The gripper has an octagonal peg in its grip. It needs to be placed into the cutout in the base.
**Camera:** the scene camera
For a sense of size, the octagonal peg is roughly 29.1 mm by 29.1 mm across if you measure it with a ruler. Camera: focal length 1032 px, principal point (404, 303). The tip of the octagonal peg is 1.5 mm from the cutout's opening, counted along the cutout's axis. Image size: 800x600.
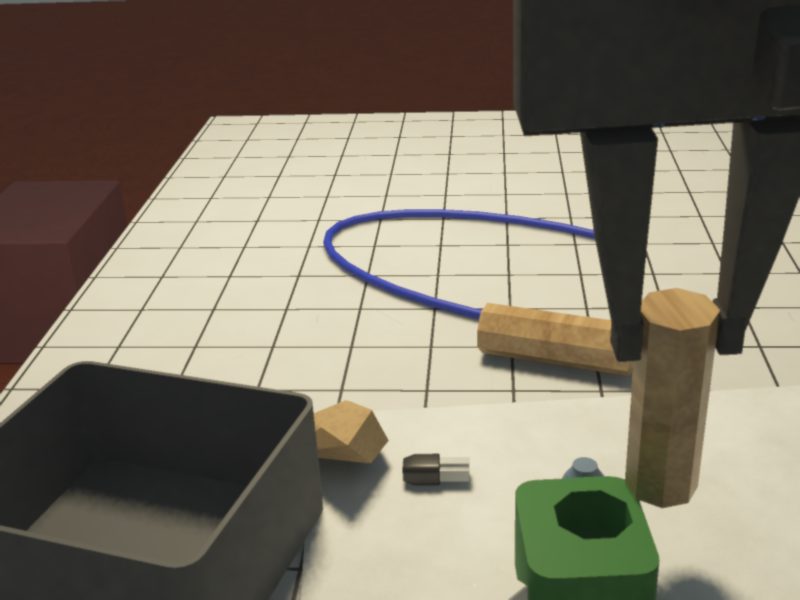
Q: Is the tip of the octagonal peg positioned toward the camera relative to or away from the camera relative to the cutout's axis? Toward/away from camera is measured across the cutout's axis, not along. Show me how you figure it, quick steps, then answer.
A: Bottom at (661, 483), cutout at (592, 514)
Gap along the axis ≈ 1.5 mm
Pushed straight in, it lands at (660, 486)
Its miss has a component of 34.9 px away from the camera
Scale that way ≈ 1.45 px/mm
Offset = 34.9 / 1.45 = 24.1 mm
Answer: Away

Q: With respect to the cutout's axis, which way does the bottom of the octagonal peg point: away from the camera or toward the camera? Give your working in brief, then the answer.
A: If it were straight, the octagonal peg would be seen about 53° from end-on
It's seen about 49° from end-on
Its back end leans 53 - 49 = 4° toward the camera, so its bottom points away from the camera
Answer: Away
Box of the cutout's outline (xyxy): [554, 490, 632, 539]
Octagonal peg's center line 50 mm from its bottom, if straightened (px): (670, 387)
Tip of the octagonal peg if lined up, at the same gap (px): (593, 511)
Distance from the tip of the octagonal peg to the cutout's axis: 36.7 mm
